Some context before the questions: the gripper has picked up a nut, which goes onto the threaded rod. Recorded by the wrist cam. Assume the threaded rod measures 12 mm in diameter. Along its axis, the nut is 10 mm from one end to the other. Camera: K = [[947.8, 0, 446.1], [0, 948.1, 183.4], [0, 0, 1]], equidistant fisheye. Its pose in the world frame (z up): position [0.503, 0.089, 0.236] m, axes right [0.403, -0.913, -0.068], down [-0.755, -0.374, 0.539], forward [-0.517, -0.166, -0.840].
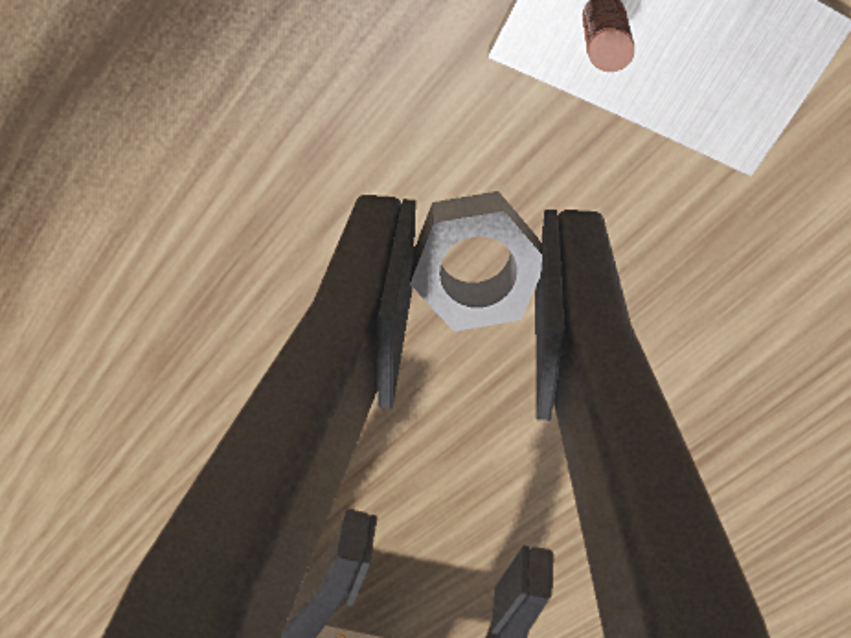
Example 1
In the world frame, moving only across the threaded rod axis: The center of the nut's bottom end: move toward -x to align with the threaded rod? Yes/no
No
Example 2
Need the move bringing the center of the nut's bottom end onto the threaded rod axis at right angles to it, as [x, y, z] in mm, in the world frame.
[14.0, -26.0, 0.0]
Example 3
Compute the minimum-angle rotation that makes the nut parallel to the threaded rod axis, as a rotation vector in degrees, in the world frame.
[0, -16, 0]
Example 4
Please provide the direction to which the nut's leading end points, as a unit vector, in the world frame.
[-0.27, 0.00, -0.96]
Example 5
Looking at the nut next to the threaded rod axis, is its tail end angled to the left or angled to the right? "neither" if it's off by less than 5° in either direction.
Right
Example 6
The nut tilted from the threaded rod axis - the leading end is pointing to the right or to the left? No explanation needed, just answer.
Left
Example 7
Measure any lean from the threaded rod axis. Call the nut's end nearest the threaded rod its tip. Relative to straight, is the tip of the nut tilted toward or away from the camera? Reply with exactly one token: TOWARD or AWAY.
AWAY
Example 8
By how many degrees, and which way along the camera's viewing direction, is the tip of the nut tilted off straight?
13.9° away from the camera
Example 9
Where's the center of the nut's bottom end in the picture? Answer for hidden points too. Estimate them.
[474, 248]
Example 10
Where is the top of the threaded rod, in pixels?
[611, 51]
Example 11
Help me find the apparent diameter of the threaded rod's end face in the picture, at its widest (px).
48 px
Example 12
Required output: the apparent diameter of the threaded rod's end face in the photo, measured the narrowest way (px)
43 px
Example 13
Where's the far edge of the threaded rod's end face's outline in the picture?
[612, 72]
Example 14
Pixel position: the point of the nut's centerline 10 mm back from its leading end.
[478, 272]
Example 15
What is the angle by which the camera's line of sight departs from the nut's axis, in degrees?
22.4°
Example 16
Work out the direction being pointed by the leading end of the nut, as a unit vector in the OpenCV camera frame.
[-0.04, -0.31, 0.95]
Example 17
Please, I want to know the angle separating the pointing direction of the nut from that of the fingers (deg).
13.0°
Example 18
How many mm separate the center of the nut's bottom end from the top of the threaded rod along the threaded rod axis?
77.4 mm
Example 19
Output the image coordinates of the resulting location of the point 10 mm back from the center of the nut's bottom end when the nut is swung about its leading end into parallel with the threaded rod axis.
[471, 285]
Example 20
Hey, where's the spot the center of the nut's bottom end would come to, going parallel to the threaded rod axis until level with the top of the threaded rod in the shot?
[487, 55]
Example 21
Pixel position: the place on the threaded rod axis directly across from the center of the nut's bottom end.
[648, 243]
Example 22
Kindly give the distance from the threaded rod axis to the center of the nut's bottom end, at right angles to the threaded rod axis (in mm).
29.6 mm
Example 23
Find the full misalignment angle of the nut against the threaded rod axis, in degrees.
15.9°
